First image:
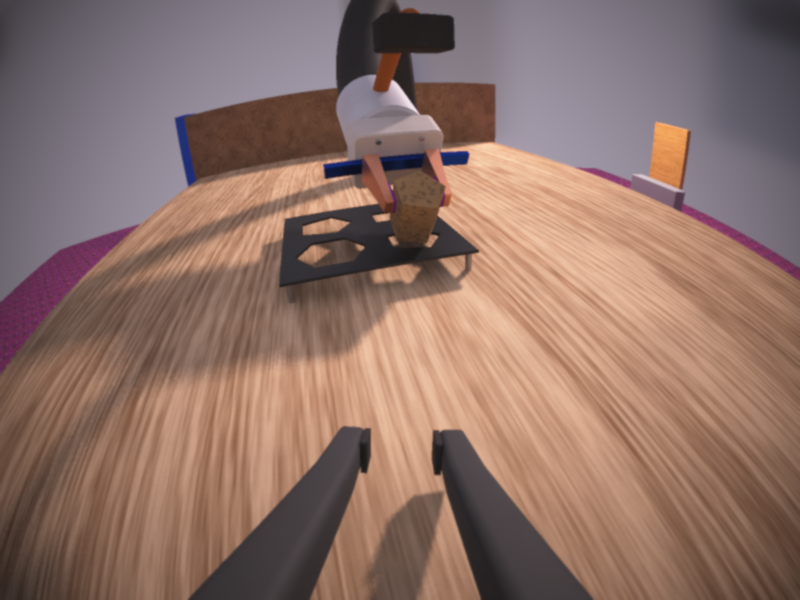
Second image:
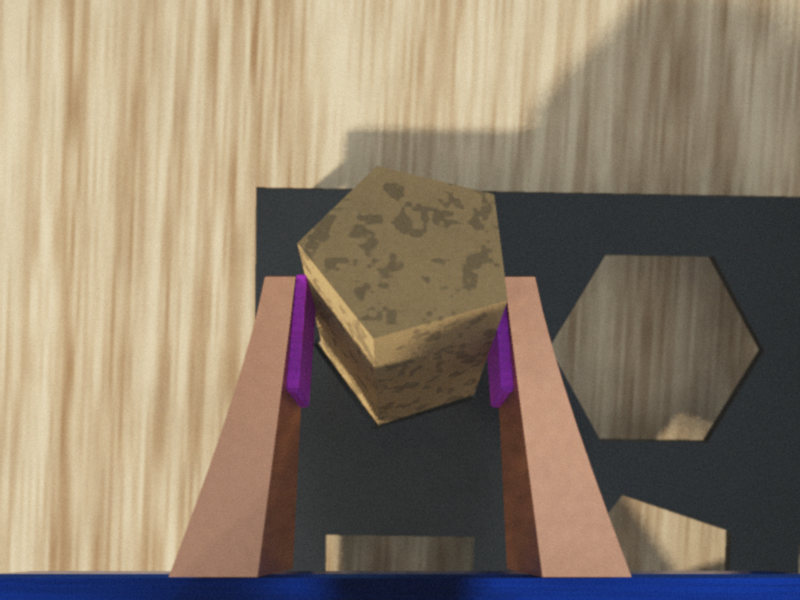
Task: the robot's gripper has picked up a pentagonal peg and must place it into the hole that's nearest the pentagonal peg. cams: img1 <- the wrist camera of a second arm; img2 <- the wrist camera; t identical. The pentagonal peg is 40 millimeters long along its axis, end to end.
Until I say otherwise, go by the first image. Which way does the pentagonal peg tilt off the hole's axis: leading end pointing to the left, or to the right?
left

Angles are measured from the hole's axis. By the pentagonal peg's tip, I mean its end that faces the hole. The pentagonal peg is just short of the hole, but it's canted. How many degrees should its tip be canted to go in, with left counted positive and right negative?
-8.7°

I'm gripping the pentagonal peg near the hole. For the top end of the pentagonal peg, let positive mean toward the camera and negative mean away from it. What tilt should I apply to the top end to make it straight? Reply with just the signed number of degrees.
-31.8

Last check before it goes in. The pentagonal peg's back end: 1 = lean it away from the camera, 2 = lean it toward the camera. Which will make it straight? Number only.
1

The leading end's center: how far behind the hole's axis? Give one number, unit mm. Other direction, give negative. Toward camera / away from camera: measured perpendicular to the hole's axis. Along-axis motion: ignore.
0
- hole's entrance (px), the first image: [413, 237]
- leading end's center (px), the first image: [412, 225]
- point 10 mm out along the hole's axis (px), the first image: [412, 225]
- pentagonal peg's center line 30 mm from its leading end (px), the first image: [417, 199]
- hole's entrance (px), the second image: [403, 345]
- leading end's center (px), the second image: [404, 349]
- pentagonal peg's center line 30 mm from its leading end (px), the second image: [408, 276]
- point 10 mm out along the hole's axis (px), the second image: [403, 350]
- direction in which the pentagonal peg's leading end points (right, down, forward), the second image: [-0.01, 0.52, 0.85]
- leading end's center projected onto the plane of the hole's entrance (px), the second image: [404, 344]
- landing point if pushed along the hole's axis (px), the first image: [412, 237]
